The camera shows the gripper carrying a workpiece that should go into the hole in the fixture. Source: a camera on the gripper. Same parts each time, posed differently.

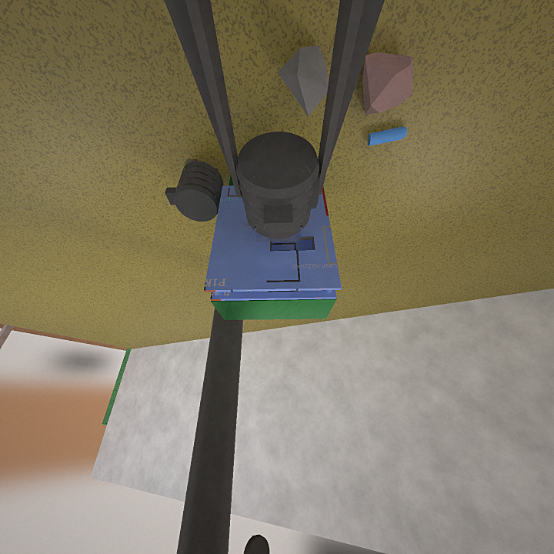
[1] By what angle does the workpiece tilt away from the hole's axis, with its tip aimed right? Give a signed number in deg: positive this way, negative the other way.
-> -0.8
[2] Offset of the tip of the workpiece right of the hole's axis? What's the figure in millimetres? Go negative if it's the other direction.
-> -10.1
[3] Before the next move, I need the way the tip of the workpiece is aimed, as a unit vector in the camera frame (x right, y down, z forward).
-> [0.03, 0.36, 0.93]

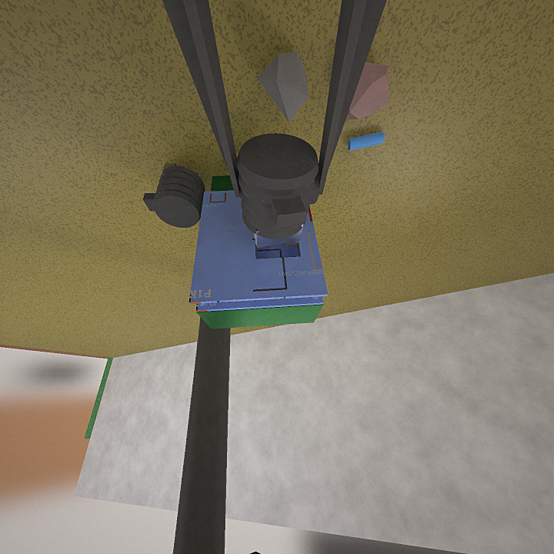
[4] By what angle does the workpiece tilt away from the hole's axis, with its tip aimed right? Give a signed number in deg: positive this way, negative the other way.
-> -2.5
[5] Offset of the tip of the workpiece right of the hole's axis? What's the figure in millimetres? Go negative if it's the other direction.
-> -2.5
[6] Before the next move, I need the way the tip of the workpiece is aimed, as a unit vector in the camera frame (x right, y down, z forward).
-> [-0.04, 0.49, 0.87]

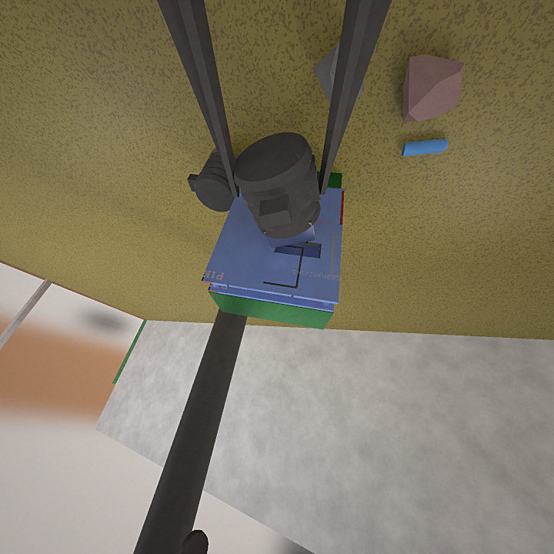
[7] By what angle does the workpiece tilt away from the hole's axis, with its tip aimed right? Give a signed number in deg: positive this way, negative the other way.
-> 15.3
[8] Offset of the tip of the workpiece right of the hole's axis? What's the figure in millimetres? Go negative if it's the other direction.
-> -5.7
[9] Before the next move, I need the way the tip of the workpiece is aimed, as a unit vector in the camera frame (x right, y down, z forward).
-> [0.30, 0.49, 0.82]

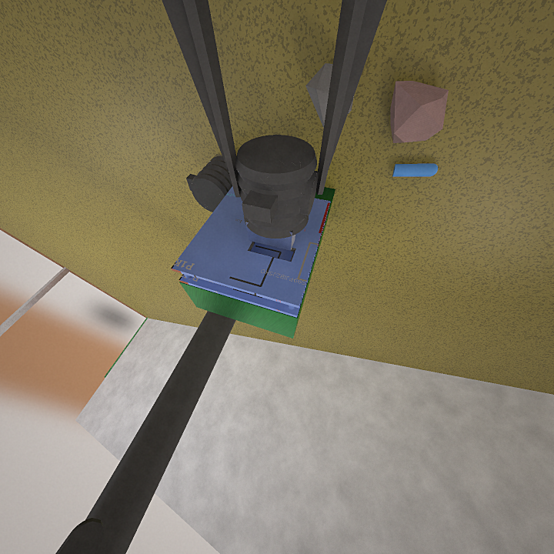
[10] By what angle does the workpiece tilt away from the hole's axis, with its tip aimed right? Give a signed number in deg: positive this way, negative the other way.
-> 0.3
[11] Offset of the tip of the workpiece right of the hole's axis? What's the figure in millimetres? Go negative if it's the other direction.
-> 0.1
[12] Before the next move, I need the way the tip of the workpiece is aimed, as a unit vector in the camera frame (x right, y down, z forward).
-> [0.02, 0.56, 0.83]

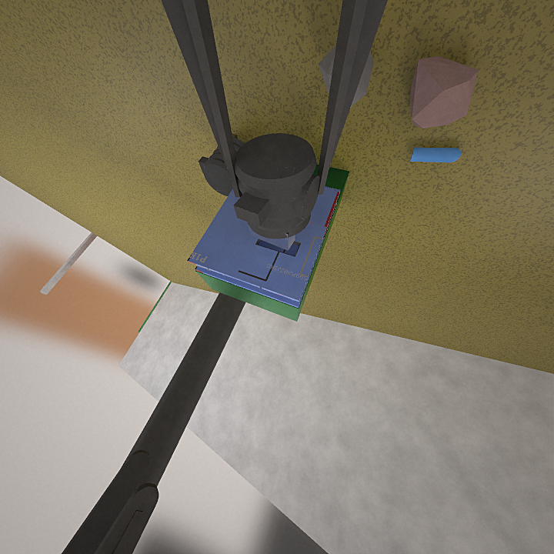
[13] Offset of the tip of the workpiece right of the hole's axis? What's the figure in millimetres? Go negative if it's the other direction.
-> -2.3
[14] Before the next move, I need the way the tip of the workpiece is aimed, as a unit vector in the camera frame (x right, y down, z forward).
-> [0.07, 0.49, 0.87]

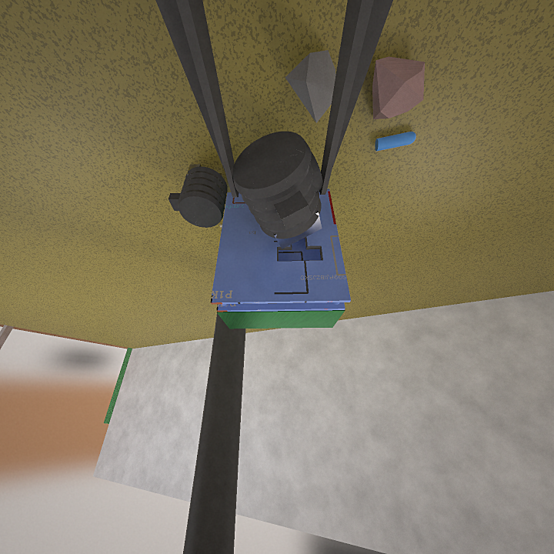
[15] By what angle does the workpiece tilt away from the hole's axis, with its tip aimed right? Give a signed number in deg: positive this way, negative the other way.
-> 16.5
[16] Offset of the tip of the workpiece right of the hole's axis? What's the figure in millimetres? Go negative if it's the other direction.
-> -4.6
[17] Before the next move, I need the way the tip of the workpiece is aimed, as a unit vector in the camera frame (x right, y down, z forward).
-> [0.33, 0.39, 0.86]

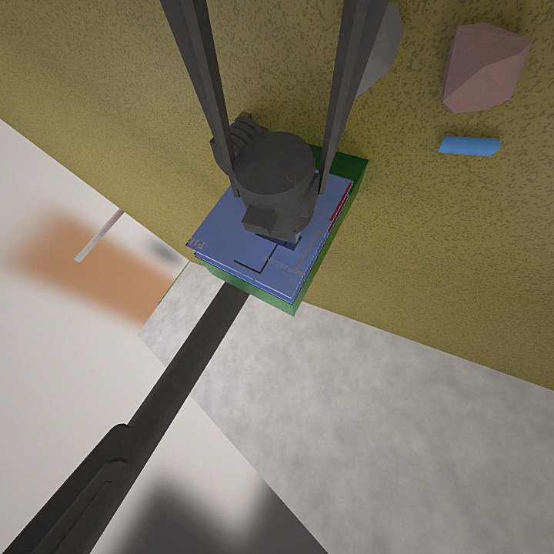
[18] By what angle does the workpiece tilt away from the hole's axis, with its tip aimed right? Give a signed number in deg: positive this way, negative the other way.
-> 2.7
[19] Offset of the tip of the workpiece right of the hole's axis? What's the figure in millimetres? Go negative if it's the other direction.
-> -0.1
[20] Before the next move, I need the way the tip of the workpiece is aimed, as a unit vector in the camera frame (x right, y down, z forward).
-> [0.15, 0.29, 0.94]

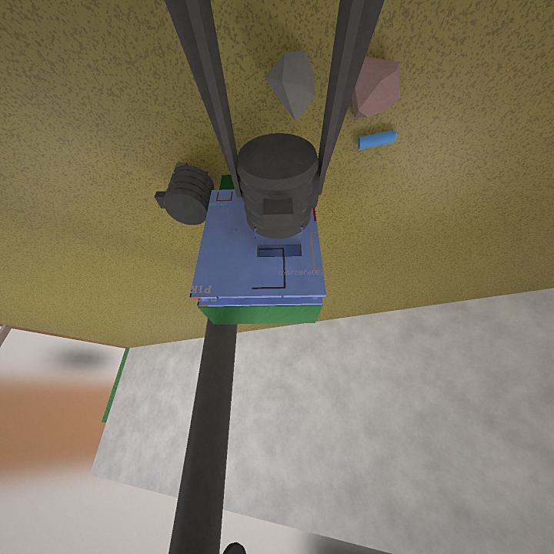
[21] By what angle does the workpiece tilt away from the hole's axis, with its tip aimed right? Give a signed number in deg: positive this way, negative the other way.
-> 0.0
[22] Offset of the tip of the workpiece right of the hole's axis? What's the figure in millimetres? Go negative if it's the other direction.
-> 0.0
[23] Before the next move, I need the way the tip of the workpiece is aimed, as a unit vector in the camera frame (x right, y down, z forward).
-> [0.04, 0.48, 0.88]
